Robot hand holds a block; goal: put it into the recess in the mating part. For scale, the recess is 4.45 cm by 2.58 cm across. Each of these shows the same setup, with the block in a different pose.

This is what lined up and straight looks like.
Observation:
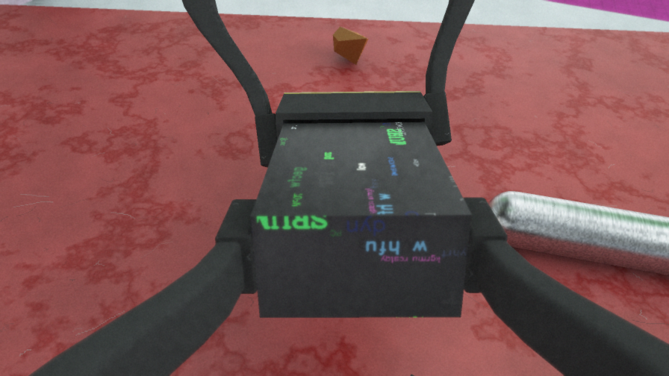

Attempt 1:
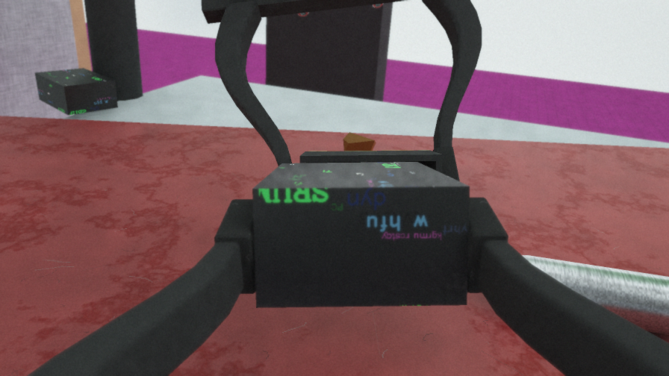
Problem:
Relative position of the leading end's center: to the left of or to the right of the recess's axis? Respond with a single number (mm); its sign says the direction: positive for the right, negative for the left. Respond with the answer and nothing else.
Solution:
-7.5
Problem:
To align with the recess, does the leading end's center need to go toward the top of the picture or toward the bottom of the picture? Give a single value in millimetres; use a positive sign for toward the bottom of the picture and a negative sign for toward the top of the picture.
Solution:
1.0
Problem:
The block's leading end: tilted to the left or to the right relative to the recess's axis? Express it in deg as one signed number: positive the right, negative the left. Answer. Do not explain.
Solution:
-1
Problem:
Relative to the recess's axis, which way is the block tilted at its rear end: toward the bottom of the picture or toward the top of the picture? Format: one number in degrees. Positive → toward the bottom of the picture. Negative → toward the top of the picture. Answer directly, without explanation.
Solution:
0
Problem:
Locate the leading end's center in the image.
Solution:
[349, 200]

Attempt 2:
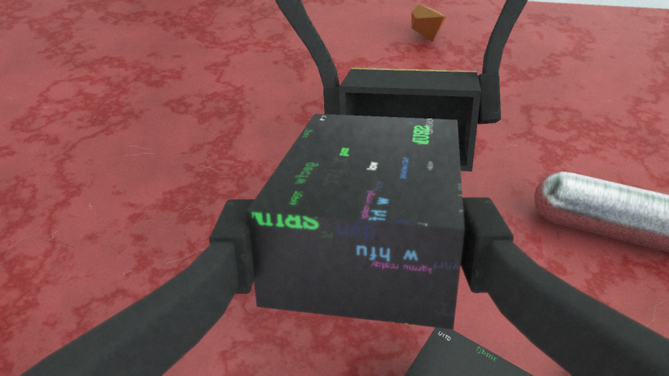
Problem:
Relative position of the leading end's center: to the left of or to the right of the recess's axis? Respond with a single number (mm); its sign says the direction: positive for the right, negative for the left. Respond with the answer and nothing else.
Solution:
-5.7
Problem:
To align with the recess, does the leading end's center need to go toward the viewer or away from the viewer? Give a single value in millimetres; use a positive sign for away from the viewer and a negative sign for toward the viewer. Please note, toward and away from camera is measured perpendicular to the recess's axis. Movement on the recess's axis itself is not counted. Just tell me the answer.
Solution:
0.3
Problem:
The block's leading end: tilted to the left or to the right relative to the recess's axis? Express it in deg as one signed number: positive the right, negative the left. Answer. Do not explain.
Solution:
0
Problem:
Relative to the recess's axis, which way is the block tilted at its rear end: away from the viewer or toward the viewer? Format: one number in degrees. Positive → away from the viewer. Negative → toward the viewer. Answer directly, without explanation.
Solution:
0
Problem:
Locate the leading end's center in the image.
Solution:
[383, 154]
